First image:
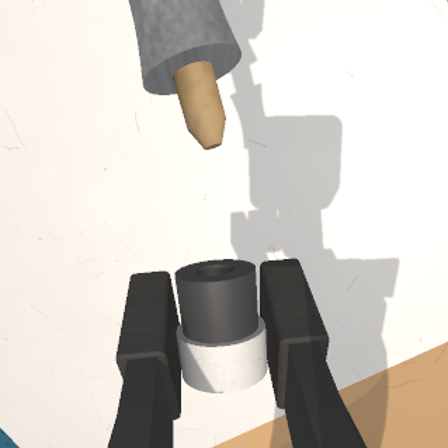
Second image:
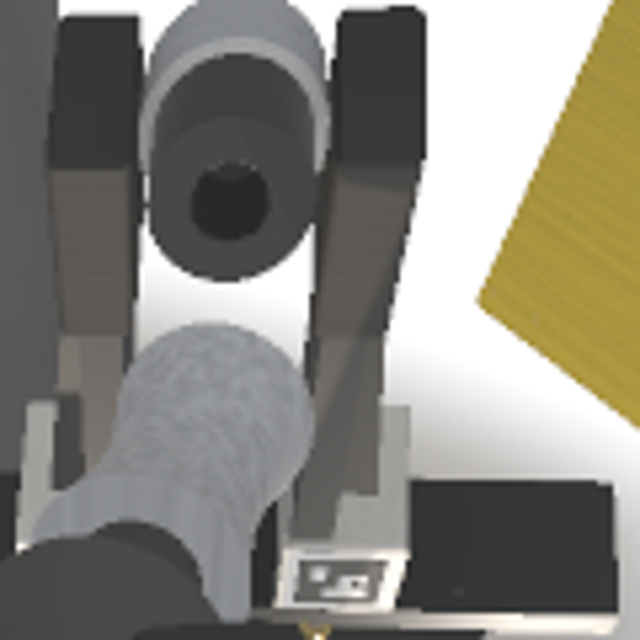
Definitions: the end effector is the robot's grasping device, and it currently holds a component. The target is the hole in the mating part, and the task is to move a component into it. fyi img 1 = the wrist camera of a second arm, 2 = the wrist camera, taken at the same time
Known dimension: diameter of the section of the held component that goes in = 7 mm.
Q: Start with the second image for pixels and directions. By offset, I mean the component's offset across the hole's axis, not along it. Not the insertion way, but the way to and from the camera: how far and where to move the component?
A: 3 mm closer to the camera
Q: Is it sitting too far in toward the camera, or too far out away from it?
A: Too far out away from it
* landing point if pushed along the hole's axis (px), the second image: (246, 230)
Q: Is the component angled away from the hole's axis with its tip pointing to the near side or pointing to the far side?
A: far side
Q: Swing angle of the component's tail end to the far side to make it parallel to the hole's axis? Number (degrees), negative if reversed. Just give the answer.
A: 10
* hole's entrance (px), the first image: (215, 269)
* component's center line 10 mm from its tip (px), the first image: (195, 84)
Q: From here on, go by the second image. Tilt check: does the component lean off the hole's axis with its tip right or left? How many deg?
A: right, 11 degrees
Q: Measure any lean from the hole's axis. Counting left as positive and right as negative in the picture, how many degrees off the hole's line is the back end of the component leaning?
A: 11°
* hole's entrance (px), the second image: (229, 203)
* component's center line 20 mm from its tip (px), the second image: (192, 465)
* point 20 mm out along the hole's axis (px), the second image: (224, 317)
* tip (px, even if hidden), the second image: (242, 362)
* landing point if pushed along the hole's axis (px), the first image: (224, 272)
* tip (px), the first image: (213, 146)
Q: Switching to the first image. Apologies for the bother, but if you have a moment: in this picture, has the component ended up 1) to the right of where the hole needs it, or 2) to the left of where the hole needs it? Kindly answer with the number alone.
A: 1
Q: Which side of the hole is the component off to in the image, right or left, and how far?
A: Right, 2 mm
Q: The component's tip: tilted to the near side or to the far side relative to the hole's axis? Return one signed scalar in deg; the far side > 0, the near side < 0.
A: -9
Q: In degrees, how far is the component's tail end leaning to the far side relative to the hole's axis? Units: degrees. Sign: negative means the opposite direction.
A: 9
